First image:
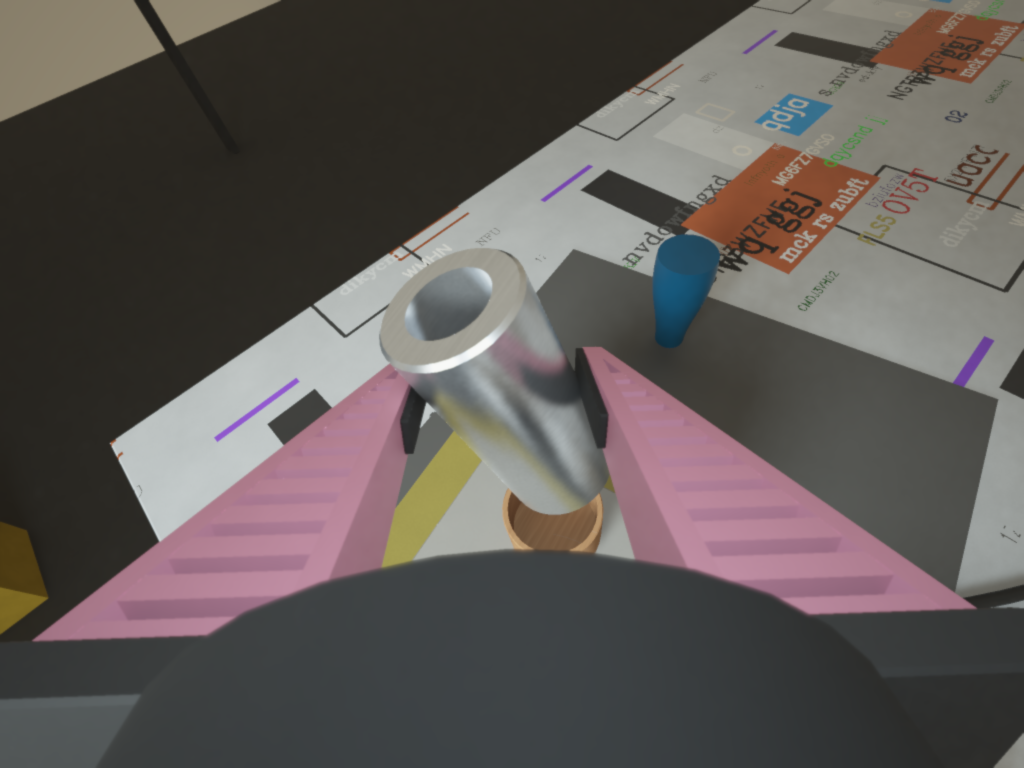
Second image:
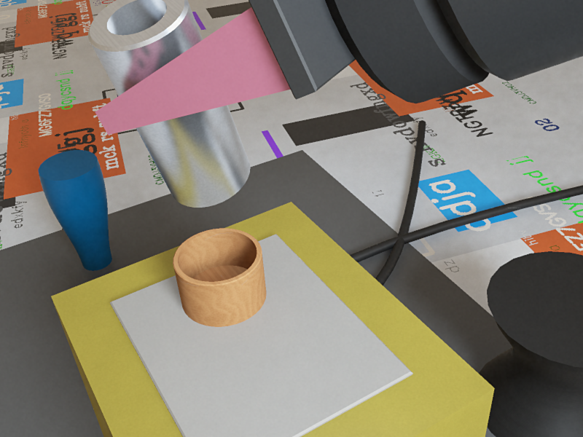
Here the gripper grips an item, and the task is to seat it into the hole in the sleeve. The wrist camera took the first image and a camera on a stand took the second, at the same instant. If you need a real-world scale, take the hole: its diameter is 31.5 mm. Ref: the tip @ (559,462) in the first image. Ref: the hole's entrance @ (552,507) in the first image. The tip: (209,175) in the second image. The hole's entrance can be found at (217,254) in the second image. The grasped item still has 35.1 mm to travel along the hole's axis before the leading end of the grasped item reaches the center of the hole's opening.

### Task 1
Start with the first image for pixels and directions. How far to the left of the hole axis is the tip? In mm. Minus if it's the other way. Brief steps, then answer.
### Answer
Tip at (559,462), hole at (552,507)
Gap along the axis ≈ 35.1 mm
Pushed straight in, it lands at (562,505)
Its miss has a component of 11.0 px right
Scale that way ≈ 2.86 px/mm
Offset = 11.0 / 2.86 = 3.8 mm
Answer: -3.8

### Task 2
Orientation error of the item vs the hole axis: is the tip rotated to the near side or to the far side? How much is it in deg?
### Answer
4° to the near side

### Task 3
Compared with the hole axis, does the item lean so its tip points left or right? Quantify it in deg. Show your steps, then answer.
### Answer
Tip at (559,462)
50 mm back along its center line: (488,360)
If it were straight, that would be at (550,360)
The difference has a component of 62.3 px left
At about 4.73 px/mm, that's 62.3 / 4.73 = 13.2 mm
Its rear end leans asin(13.2 / 50) = 15° that way, so its tip points right
Answer: 15° right
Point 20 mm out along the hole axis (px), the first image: (548,485)
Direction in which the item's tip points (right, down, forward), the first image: [0.38, 0.56, 0.74]
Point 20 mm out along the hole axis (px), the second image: (210,214)
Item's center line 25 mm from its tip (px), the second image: (186,125)
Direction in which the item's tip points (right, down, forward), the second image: [0.22, 0.64, 0.74]
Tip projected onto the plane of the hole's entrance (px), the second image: (221,248)

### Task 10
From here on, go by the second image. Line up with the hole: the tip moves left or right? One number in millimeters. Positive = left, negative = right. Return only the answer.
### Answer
1.8

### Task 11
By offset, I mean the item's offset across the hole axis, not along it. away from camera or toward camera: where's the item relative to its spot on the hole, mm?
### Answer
away from camera, 3.4 mm

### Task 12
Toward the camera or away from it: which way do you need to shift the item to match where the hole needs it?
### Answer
Toward
